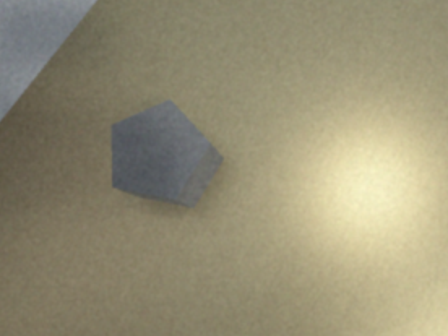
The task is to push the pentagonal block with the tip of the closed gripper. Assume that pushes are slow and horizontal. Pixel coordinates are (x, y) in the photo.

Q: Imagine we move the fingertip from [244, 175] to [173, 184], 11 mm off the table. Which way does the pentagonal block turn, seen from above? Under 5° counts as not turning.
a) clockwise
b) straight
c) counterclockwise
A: a
